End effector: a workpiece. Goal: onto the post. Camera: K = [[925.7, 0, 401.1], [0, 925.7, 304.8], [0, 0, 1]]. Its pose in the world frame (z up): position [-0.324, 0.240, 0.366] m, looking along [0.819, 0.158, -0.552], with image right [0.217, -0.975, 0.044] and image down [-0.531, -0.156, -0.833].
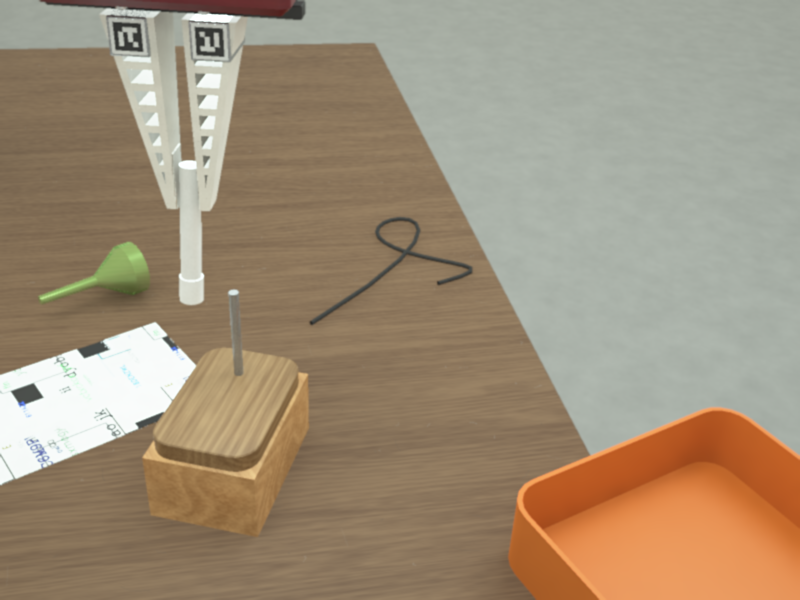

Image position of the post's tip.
(233, 292)
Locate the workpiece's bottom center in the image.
(191, 299)
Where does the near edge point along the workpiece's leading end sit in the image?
(191, 305)
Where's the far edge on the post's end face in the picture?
(233, 289)
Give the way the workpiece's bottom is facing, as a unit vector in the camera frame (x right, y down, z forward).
[-0.10, 0.87, 0.49]
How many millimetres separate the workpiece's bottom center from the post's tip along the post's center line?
0.7 mm
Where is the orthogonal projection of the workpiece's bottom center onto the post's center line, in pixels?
(233, 291)
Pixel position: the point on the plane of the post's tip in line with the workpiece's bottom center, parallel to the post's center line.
(191, 300)
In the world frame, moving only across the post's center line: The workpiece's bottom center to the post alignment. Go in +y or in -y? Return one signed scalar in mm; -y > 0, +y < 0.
+17.3
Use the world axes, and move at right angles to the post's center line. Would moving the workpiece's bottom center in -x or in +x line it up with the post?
+x
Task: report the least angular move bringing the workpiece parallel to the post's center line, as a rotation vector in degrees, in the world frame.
[-2, -5, 0]
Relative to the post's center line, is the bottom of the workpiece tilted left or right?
left
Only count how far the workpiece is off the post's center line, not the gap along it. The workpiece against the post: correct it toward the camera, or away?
away
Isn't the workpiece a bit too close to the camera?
Yes
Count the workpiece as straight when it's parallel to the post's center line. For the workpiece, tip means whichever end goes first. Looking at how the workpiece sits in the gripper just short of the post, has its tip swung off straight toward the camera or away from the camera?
Its tip has swung 3.5° toward the camera.
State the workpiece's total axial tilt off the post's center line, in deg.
5.3°
